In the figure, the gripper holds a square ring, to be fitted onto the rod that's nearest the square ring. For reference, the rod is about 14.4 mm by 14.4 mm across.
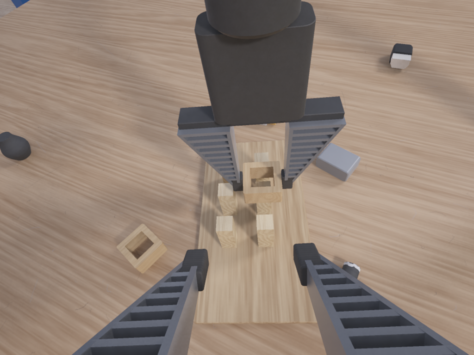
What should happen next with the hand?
It's lined up and straight, so push it straight on.
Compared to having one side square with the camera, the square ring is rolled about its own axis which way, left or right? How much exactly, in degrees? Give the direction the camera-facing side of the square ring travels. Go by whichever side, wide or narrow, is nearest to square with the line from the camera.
0°
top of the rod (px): [263, 187]
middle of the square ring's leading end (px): [262, 187]
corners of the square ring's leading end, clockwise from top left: [244, 173], [279, 171], [282, 202], [244, 203]
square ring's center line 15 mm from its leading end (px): [262, 178]
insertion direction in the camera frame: [0.10, 0.57, 0.81]
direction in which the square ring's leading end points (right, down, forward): [0.10, 0.57, 0.82]
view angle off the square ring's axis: 33°
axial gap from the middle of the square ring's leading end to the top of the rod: 2.6 mm
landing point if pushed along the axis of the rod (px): [262, 188]
